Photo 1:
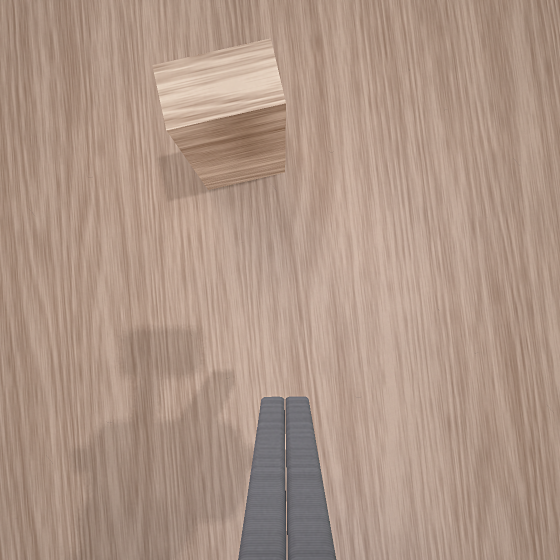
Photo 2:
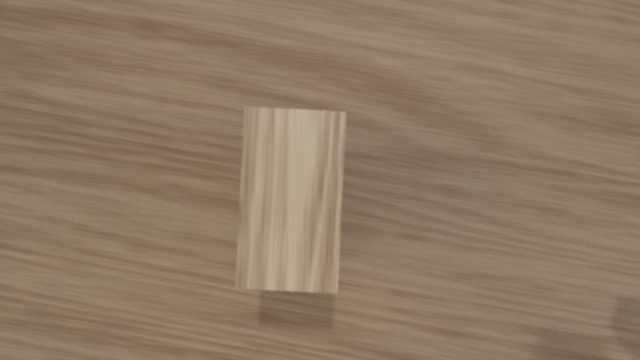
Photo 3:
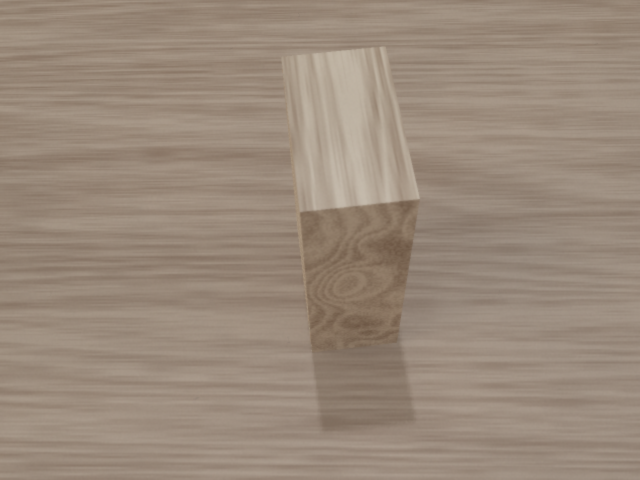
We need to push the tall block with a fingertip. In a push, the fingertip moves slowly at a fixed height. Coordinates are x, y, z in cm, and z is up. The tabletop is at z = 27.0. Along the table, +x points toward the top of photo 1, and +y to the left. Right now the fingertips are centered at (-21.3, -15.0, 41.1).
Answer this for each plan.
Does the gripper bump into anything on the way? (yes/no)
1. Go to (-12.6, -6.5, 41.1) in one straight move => no
